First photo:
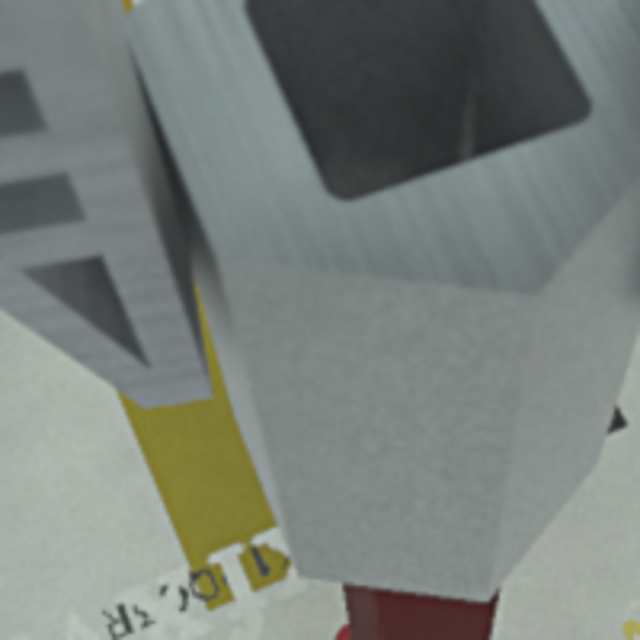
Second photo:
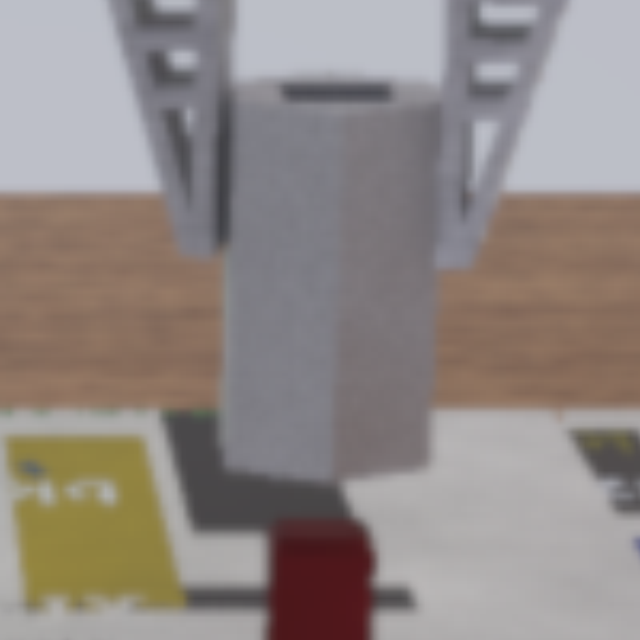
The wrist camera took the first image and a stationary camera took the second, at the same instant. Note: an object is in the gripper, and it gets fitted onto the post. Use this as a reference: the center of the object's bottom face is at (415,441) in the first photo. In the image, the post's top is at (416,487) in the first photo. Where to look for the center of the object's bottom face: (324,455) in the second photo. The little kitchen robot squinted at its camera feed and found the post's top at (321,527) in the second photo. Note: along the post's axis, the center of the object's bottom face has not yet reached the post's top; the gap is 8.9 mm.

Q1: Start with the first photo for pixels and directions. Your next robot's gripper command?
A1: It's lined up and straight, so slide it straight on.
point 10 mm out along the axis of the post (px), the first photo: (416,436)
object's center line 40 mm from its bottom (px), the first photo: (414,103)
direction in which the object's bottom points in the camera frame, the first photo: [0.00, 0.37, 0.93]
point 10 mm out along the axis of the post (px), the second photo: (324,447)
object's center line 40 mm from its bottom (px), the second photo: (335,122)
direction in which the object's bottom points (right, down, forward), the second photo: [0.00, 0.93, 0.36]
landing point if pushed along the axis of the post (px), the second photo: (321,527)
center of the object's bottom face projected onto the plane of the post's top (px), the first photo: (415,486)
